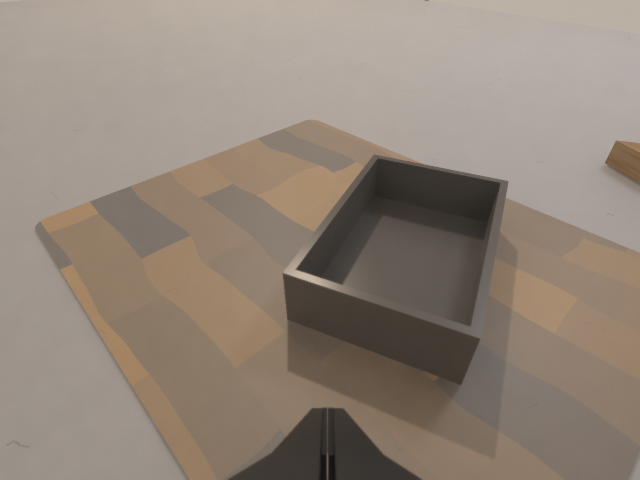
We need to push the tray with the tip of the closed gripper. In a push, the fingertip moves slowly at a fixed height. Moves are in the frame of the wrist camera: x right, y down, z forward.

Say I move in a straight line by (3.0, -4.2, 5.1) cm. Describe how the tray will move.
It slides along with almost no turn.

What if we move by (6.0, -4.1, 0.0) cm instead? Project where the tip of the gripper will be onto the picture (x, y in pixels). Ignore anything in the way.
(512, 294)

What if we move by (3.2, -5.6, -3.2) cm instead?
(463, 248)

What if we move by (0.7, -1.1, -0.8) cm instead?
(351, 394)

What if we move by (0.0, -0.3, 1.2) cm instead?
(327, 395)
